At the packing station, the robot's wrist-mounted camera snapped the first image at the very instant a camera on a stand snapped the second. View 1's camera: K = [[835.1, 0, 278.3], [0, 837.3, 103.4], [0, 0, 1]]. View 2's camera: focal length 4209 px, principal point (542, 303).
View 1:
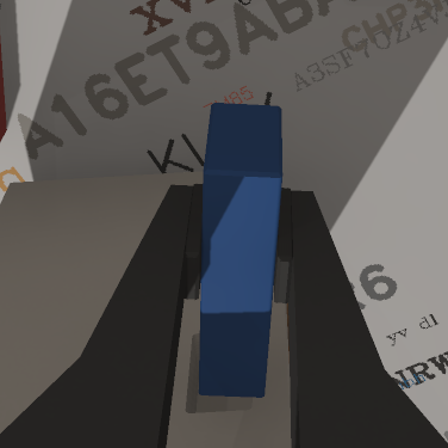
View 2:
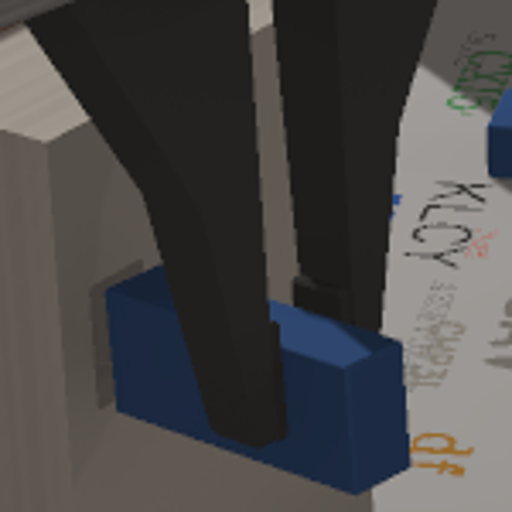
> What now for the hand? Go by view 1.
Swing the grasped insert's back end 6.2 deg to the left and 4.3 deg away from the viewer, pivoting on its tip. Shift the grasped insert 2.3 mm to the left and 2.3 mm away from the viewer. Then slide it straight in.
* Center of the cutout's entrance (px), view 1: (220, 369)
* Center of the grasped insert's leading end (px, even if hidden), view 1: (233, 354)
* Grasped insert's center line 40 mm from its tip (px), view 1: (244, 141)
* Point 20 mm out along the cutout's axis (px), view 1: (209, 271)
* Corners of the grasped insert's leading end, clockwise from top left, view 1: (208, 316), (262, 318), (261, 397), (201, 394)
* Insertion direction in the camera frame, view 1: [0.05, 0.88, 0.47]
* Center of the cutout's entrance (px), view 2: (120, 334)
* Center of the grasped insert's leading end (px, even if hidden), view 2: (137, 337)
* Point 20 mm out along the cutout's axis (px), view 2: (248, 375)
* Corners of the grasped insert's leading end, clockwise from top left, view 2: (104, 290), (157, 267), (169, 383), (116, 408)
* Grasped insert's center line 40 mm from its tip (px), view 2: (375, 417)
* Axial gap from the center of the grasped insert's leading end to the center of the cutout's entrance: 5.0 mm
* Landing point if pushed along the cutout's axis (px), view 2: (105, 327)
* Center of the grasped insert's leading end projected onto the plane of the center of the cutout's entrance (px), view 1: (236, 378)
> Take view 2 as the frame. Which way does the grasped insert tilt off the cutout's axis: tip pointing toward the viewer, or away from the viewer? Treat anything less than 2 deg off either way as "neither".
Away
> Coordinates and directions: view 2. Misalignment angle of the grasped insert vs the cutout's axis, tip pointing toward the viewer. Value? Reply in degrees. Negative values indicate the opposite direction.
-7.5
